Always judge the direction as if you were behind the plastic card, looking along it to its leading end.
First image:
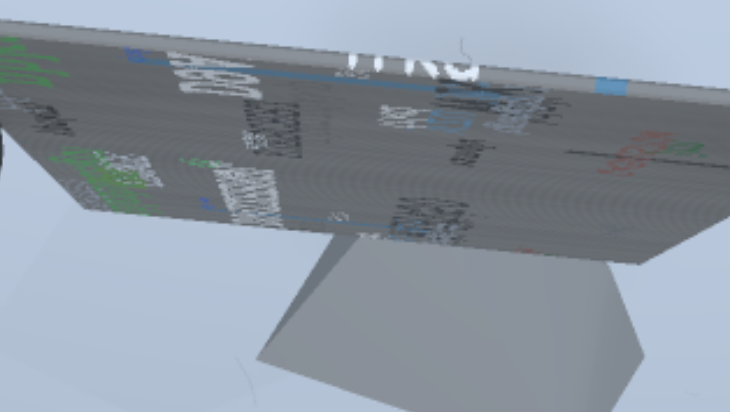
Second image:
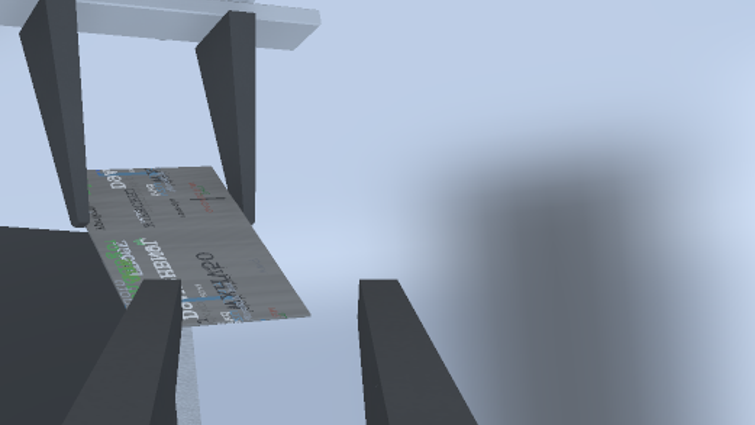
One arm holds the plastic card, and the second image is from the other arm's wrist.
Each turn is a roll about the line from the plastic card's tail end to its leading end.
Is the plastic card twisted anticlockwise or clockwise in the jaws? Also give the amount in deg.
clockwise, 5°

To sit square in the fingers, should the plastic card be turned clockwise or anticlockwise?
anticlockwise
